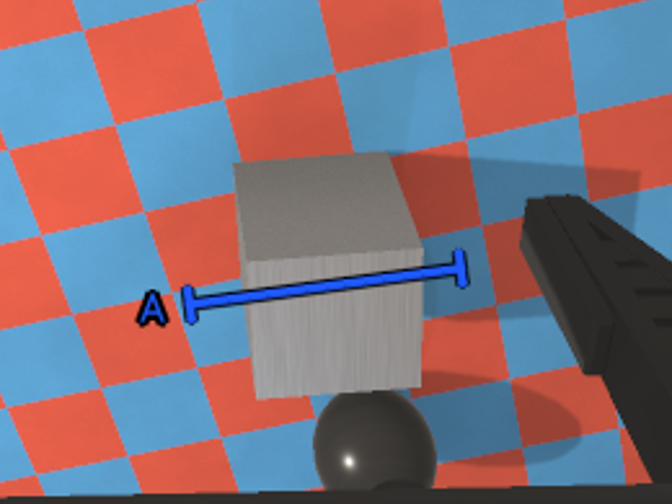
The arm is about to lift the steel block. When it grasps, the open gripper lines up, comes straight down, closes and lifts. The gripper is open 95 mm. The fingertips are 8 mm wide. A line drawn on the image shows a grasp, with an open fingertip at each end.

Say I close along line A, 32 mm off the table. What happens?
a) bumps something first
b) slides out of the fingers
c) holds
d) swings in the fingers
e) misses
c
